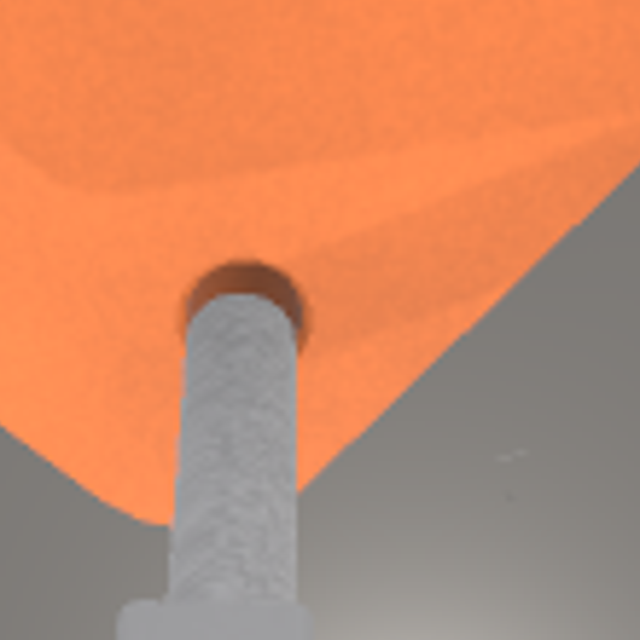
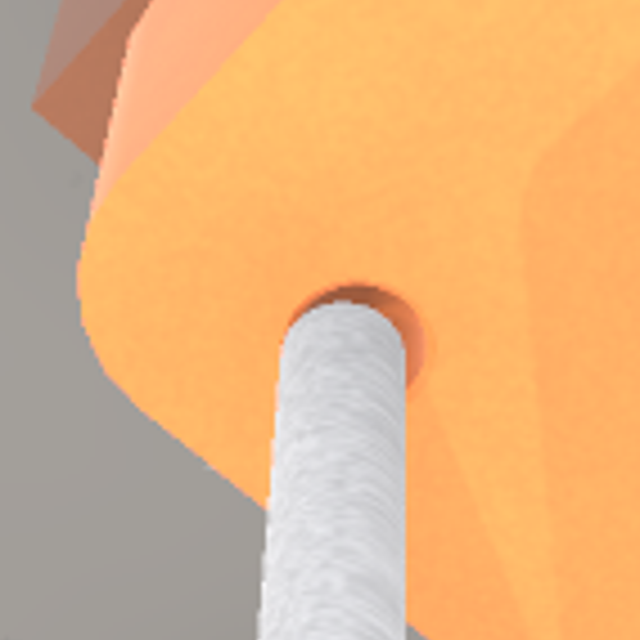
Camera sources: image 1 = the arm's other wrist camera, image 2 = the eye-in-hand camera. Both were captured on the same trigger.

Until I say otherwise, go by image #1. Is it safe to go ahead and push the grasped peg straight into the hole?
Not yet. Move the grasped peg 1.0 mm toward the camera. Then push it straight in.
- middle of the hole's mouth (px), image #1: (244, 320)
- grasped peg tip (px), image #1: (240, 343)
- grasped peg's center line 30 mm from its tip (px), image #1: (233, 569)
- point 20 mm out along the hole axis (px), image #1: (239, 459)
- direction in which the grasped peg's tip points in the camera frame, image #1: [0.03, -0.64, 0.77]
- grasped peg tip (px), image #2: (342, 360)
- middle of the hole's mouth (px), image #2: (359, 351)
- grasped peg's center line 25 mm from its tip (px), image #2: (334, 571)
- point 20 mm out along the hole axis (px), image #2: (354, 513)
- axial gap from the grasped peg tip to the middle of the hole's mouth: 1.7 mm
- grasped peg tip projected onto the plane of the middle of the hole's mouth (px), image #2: (343, 347)
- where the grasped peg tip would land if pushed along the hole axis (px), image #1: (241, 332)
